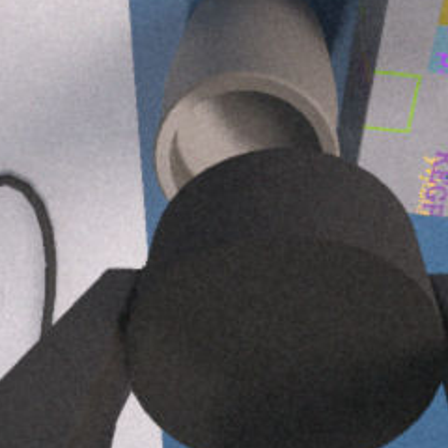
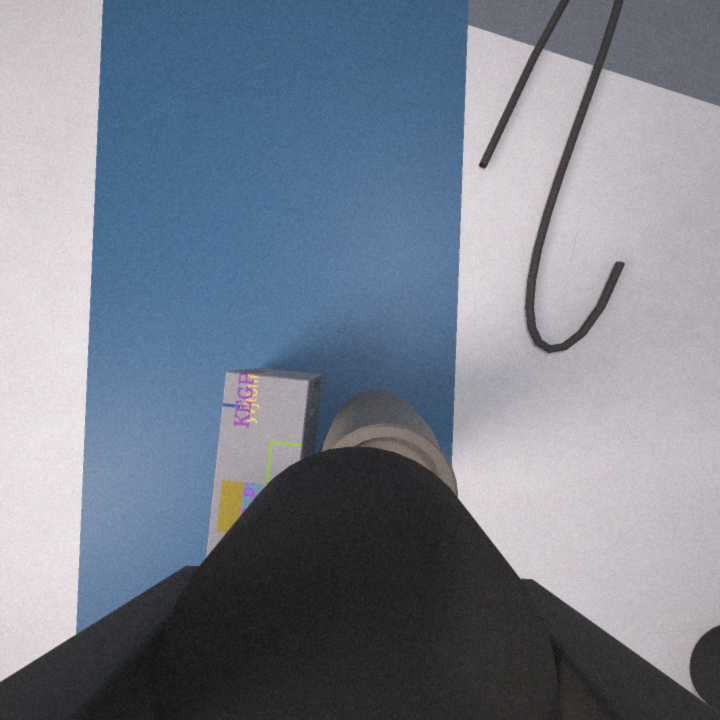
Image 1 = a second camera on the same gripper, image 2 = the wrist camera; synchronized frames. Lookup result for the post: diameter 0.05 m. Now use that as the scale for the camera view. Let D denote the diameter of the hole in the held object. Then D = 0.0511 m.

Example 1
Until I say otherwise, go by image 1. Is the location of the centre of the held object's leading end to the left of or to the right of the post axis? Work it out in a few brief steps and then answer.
Leading end at (285, 267), post at (246, 164)
Gap along the axis ≈ 47.8 mm
Pushed straight on, it lands at (282, 167)
Its miss has a component of 35.6 px to the right
Scale that way ≈ 3.75 px/mm
Offset = 35.6 / 3.75 = 9.5 mm
Answer: Right

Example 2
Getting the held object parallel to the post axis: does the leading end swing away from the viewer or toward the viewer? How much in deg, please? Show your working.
If it were straight, the held object would be seen about 34° from end-on
It's seen about 36° from end-on
Its rear end leans 36 - 34 = 2° away from the viewer, so its leading end points toward the viewer
Answer: 2 degrees away

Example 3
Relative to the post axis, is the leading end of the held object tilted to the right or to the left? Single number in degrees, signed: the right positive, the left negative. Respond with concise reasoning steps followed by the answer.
Leading end at (285, 267)
20 mm back along its center line: (285, 331)
If it were straight, that would be at (286, 328)
The difference has a component of 1.1 px to the left
At about 5.43 px/mm, that's 1.1 / 5.43 = 0.2 mm
Its rear end leans asin(0.2 / 20) = 1° that way, so its leading end points to the right
Answer: 1
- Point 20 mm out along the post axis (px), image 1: (244, 200)
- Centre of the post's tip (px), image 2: (386, 495)
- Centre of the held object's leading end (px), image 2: (356, 574)
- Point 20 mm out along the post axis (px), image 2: (390, 521)
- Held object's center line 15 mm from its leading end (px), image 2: (356, 621)
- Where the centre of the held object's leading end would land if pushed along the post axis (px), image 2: (359, 492)

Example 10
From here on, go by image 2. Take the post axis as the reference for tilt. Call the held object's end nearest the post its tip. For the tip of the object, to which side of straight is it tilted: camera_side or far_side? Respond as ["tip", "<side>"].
["tip", "far_side"]

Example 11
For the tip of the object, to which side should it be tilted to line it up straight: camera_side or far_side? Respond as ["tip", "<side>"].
["tip", "camera_side"]

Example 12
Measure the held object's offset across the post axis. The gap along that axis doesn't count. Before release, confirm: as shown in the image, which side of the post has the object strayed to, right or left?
Left

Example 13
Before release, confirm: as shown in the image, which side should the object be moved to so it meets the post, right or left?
Right
